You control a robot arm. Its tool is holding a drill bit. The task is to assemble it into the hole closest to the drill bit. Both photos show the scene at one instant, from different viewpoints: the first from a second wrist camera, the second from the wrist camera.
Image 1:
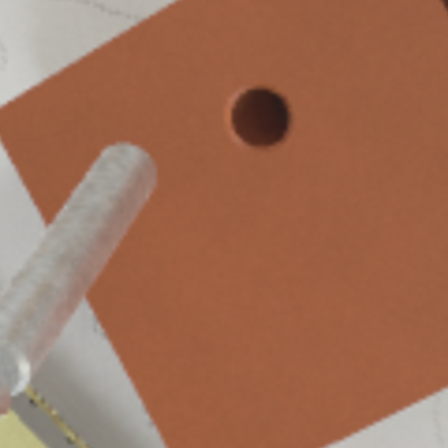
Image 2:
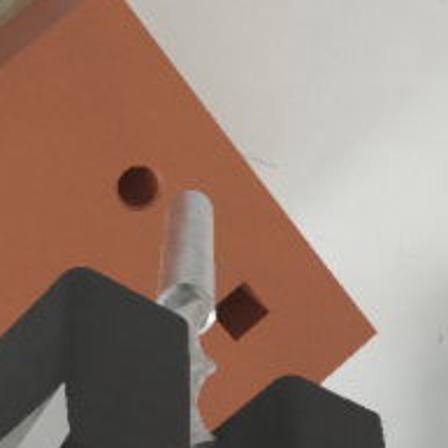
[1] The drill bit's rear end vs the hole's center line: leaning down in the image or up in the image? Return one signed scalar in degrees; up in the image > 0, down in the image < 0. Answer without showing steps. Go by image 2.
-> -2
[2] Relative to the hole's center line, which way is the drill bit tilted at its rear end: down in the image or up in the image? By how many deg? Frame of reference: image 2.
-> 2° down
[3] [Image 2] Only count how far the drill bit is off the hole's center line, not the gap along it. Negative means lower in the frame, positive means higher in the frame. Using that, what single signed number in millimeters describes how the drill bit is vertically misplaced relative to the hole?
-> +4 mm
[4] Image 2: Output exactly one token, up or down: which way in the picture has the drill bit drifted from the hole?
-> up
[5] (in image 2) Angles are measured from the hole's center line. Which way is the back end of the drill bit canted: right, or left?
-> It's canted left.
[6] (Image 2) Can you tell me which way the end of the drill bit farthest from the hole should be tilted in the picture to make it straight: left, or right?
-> Right
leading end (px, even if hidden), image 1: [129, 169]
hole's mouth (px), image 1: [258, 118]
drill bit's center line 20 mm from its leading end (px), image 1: [51, 284]
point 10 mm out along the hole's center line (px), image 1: [232, 128]
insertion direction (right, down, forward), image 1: [0.43, -0.18, 0.89]
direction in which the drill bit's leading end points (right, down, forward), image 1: [0.40, -0.50, 0.77]
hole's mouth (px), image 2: [139, 187]
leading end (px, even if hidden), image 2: [189, 211]
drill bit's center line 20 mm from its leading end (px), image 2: [187, 267]
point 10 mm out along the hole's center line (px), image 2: [160, 204]
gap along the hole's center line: 28 mm
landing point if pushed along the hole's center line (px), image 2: [123, 161]
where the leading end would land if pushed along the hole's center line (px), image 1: [218, 134]
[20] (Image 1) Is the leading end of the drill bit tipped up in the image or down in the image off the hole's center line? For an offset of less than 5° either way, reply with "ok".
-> up
